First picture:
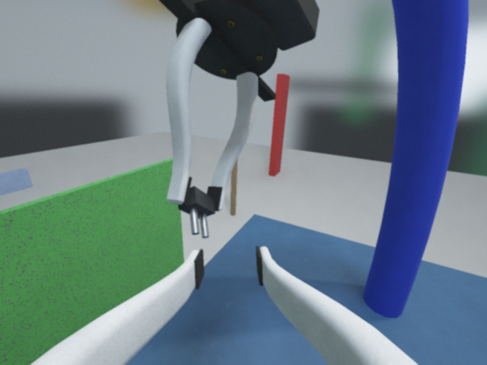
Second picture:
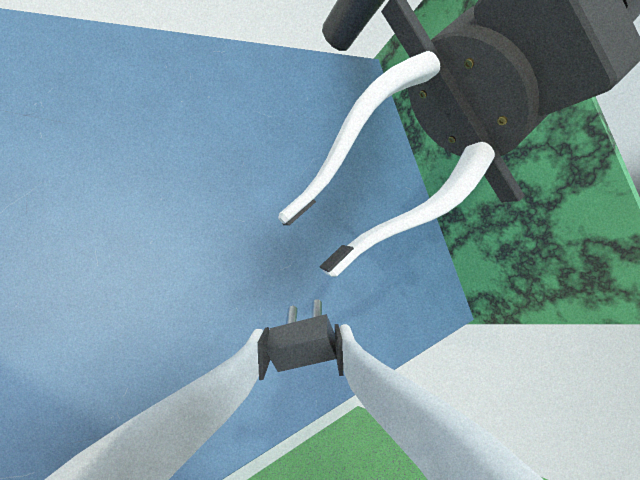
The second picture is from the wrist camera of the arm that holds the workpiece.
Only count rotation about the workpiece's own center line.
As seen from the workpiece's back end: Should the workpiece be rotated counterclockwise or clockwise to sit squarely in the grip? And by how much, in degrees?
16° clockwise
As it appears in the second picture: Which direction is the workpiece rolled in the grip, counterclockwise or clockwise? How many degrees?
16° counterclockwise
